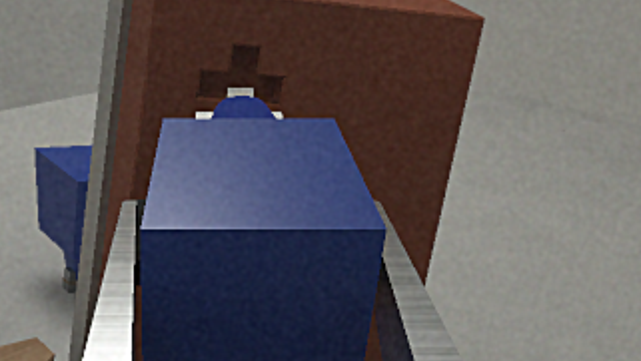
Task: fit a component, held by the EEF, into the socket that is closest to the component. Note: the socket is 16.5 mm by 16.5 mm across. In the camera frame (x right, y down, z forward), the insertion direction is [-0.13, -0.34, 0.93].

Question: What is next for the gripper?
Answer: Swing the component's rear end 7° right and 19° up in the image, pivoting on its tip. Roll it 9° clockwise, as seen from its rear end. Move the component 3.1 mm right and 2.8 mm up in the image. Then guide it straight in.

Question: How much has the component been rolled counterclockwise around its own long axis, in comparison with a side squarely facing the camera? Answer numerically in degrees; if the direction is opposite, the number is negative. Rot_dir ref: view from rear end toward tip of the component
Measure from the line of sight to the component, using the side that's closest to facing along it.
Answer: -7

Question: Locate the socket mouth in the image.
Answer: [241, 88]

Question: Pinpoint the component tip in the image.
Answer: [238, 120]

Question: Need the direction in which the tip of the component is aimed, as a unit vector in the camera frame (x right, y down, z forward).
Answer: [0.00, -0.63, 0.77]

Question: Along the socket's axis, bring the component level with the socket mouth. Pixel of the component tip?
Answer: [225, 102]
